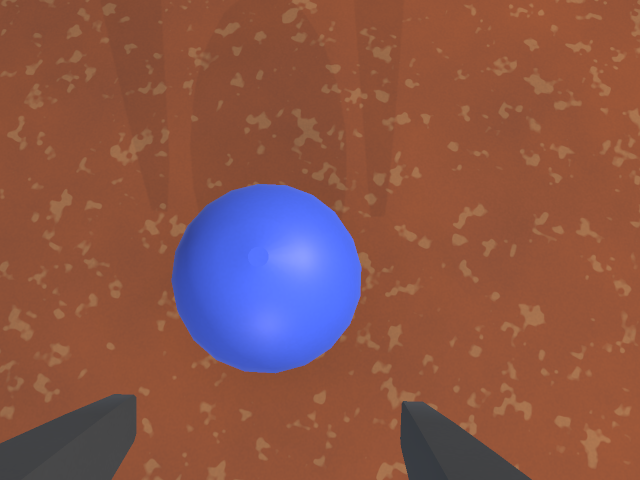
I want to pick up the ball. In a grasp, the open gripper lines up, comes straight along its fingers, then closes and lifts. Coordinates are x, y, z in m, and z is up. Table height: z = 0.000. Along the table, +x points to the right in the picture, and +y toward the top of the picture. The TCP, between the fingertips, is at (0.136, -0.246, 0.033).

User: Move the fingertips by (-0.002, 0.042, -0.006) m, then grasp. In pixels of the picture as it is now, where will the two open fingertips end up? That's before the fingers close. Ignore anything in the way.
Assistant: (150, 237) and (381, 242)

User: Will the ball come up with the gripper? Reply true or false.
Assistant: true
